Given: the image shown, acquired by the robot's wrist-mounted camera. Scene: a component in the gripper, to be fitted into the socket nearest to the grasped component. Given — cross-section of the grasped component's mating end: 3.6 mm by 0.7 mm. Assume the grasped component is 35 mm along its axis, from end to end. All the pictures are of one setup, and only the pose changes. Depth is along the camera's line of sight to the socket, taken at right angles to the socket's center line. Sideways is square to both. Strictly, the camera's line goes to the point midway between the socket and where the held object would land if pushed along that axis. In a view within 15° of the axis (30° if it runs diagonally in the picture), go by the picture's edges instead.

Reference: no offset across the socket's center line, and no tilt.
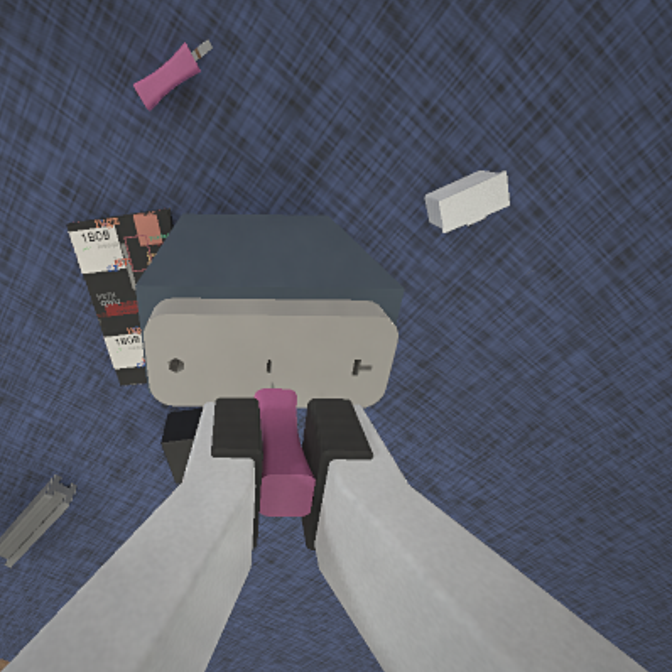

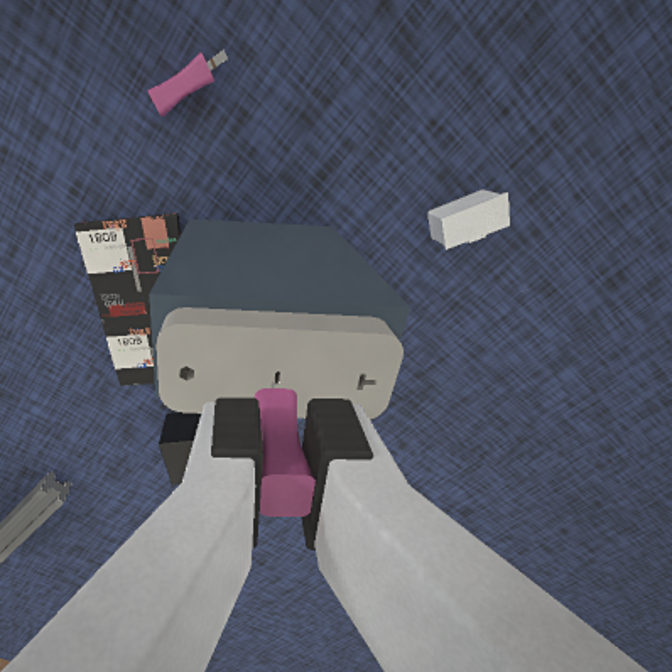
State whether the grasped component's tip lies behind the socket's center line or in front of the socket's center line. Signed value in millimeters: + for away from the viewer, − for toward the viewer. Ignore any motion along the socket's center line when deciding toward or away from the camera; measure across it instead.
-4.6
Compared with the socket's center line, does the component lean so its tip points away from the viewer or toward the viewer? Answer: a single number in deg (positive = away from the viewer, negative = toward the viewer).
0
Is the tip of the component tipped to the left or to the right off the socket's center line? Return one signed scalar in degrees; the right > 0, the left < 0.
0

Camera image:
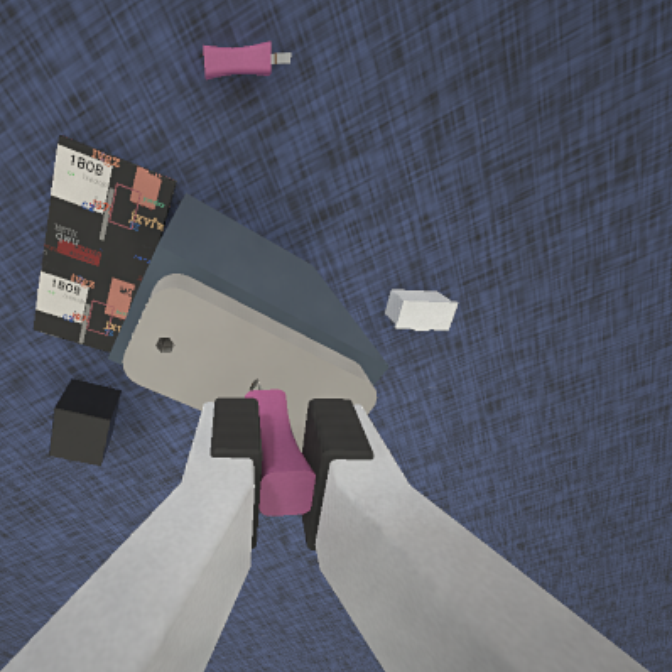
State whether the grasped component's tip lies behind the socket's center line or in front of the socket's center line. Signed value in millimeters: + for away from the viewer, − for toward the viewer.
-1.6
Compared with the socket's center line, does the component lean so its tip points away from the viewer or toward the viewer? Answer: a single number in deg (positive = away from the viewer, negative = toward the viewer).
1
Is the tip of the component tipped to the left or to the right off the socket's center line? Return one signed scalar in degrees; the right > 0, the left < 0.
-3

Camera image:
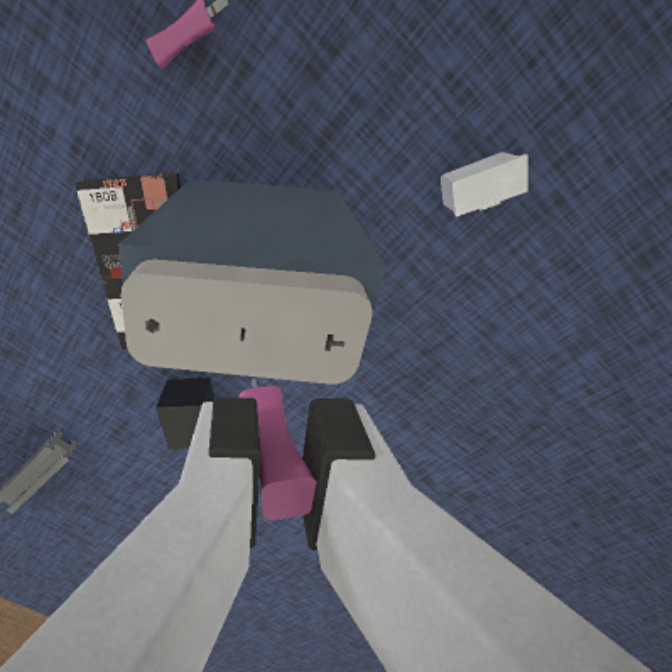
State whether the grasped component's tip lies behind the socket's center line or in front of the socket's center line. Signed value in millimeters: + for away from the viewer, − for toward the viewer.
4.3
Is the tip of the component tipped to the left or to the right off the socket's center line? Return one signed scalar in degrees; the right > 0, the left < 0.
-13

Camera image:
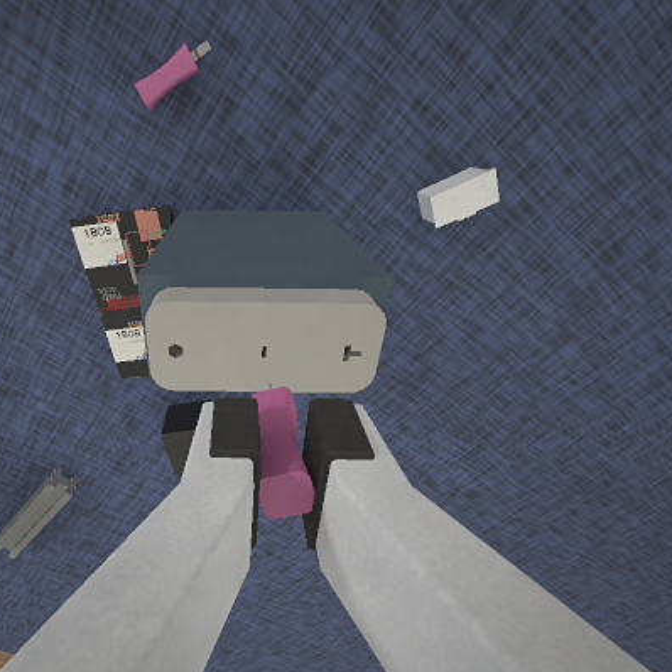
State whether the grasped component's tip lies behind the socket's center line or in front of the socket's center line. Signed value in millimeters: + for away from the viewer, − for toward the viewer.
0.9
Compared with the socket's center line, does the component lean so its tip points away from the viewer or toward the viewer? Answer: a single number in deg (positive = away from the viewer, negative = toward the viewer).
0
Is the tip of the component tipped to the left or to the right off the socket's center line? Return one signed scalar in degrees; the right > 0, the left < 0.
0

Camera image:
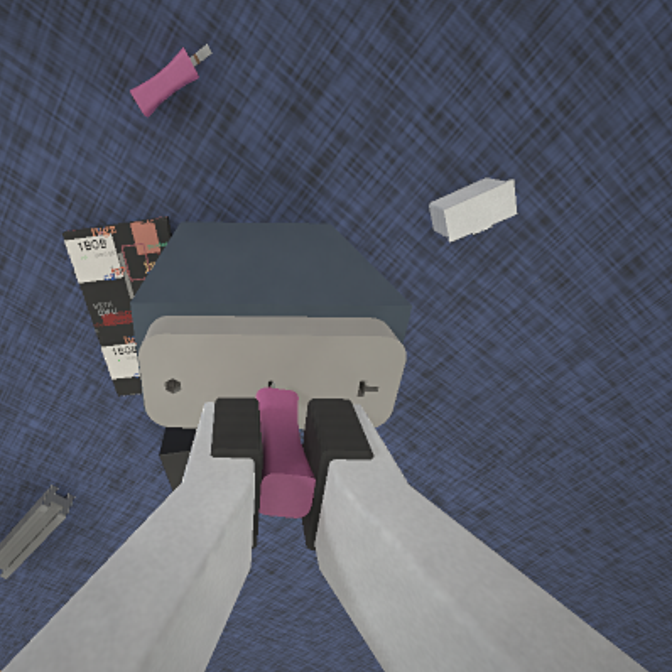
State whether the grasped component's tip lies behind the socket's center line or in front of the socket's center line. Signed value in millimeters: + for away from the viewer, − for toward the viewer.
-2.0
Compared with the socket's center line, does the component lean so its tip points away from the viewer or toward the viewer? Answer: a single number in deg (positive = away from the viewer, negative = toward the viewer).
0
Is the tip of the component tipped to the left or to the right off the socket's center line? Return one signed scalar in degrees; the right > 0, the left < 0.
0

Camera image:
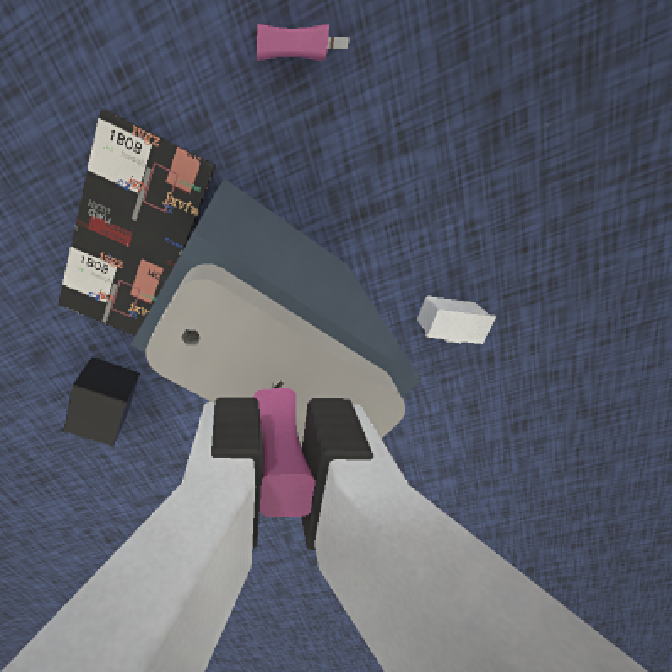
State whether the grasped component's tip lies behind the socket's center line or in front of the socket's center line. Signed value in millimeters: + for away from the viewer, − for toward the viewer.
-1.1
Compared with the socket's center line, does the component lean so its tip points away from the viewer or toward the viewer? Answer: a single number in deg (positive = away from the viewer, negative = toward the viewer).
0
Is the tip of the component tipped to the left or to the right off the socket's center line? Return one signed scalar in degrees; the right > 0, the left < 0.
-2

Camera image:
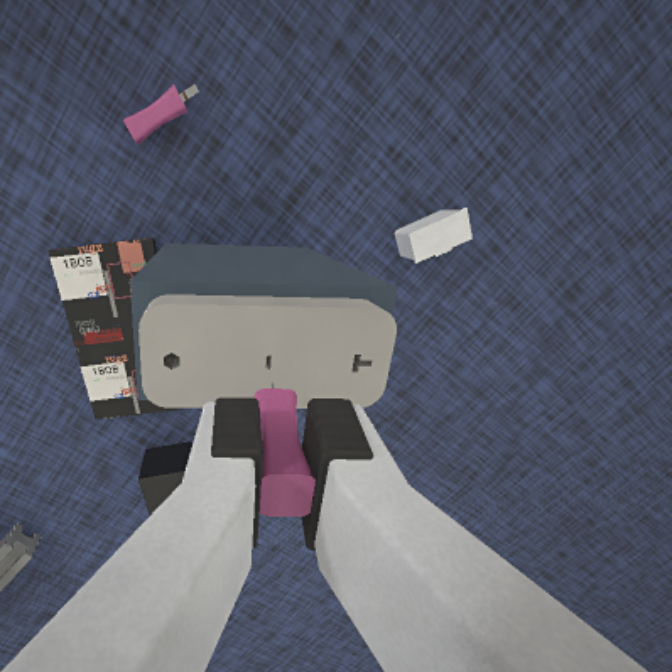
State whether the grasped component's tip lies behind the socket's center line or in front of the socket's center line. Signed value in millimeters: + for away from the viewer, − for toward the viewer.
3.4
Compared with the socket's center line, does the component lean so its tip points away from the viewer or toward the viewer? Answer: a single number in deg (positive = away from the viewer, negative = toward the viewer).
-6
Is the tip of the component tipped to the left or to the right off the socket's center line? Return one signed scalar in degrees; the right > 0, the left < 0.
7
